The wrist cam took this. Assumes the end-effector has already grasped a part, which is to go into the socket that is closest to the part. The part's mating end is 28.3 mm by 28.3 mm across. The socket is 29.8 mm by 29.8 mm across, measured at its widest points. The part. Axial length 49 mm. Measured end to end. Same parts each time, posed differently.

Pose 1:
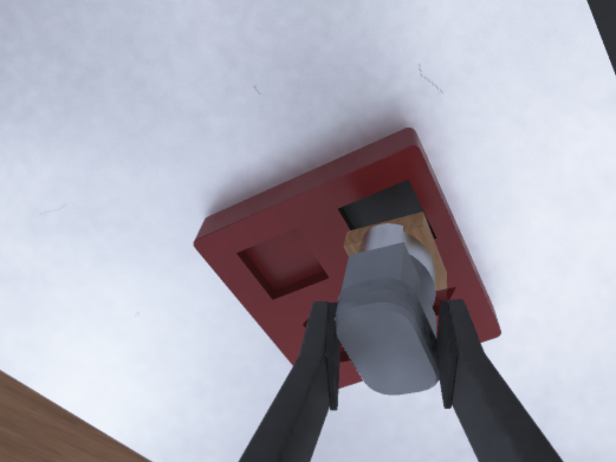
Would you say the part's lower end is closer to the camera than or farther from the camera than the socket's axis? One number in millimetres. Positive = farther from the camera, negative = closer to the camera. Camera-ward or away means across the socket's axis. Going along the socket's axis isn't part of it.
-0.6

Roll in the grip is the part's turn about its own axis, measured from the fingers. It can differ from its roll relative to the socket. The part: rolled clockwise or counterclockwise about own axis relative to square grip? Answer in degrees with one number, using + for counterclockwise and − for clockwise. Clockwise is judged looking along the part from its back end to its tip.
21
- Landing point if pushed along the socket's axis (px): [395, 222]
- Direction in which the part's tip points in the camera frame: [0.11, -0.61, 0.78]

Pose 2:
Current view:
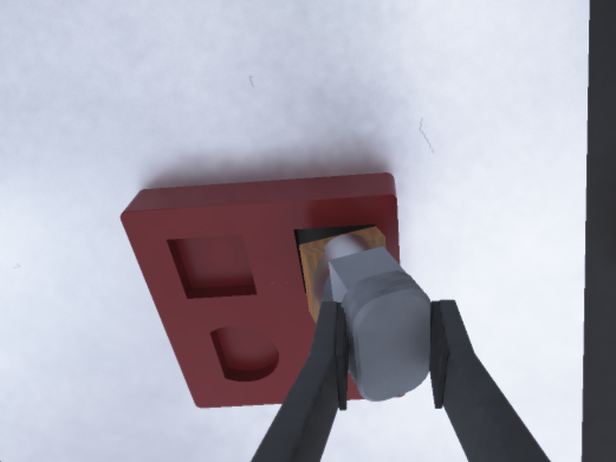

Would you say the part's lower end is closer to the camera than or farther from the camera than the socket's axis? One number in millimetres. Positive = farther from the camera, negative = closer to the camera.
-1.9

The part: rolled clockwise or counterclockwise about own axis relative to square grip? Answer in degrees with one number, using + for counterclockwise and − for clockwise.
3
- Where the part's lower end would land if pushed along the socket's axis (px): [341, 256]
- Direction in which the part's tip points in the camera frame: [-0.37, -0.46, 0.81]

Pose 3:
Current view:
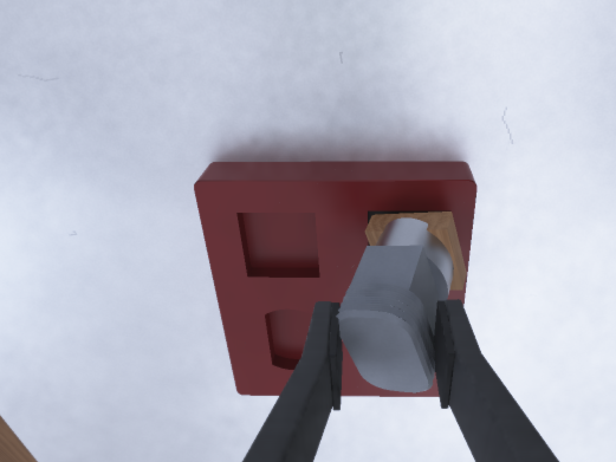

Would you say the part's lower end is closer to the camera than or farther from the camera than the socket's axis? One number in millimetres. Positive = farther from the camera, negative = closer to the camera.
-5.4

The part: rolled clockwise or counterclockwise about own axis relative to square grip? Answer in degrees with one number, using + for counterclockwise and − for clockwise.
17
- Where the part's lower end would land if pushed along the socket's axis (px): [419, 232]
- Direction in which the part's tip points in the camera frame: [0.29, -0.69, 0.66]

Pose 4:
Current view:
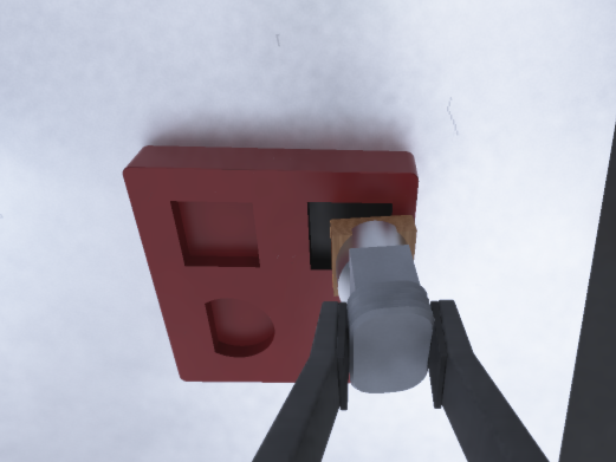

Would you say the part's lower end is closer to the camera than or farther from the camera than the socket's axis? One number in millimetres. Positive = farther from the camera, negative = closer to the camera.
1.4

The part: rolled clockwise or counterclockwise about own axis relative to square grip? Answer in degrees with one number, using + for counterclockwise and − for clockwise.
-2
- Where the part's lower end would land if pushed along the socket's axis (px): [370, 241]
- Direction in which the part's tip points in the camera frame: [-0.12, -0.65, 0.75]

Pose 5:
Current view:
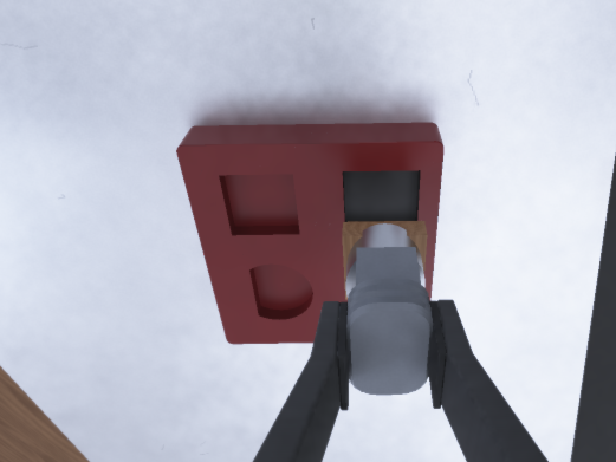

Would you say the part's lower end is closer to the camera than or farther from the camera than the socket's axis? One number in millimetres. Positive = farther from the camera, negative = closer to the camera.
4.7

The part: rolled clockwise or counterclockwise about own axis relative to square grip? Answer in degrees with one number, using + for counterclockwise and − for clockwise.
0
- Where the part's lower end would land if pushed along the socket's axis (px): [381, 214]
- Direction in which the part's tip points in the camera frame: [-0.01, -0.60, 0.80]

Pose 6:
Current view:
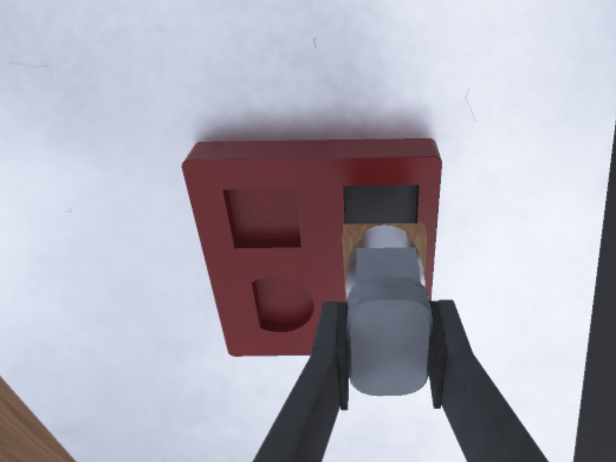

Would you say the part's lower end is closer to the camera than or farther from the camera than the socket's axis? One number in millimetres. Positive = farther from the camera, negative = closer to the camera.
0.0

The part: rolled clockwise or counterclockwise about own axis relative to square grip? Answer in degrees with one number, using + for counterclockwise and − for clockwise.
0
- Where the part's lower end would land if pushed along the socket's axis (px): [381, 217]
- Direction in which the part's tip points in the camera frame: [-0.01, -0.58, 0.82]

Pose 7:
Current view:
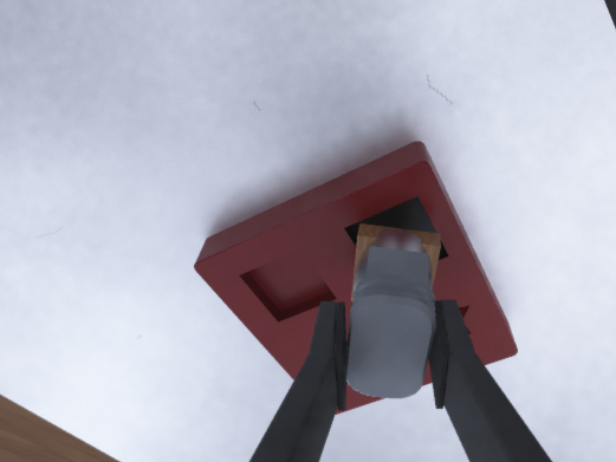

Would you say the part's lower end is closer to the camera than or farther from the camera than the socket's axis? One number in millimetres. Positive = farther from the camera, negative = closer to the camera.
2.8

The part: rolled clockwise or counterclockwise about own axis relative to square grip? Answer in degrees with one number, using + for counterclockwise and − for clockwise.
-6
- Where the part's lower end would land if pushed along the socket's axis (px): [394, 248]
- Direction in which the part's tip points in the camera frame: [0.09, -0.53, 0.85]

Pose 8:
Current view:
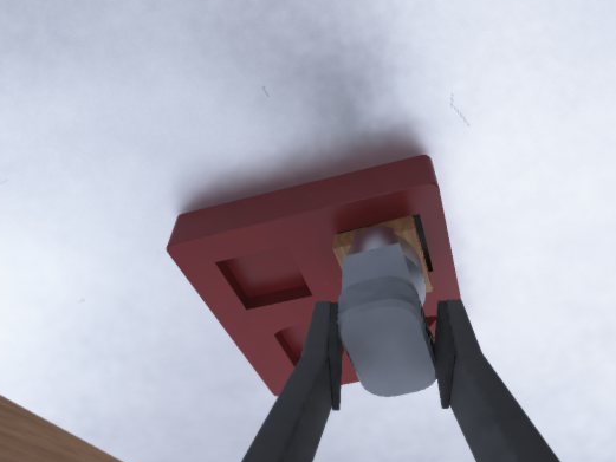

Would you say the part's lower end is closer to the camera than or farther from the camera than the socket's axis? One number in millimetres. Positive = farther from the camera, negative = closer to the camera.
-1.3

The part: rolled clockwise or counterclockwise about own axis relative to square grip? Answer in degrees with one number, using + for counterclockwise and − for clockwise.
16
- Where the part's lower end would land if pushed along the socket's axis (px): [383, 250]
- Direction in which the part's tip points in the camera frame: [-0.01, -0.58, 0.82]
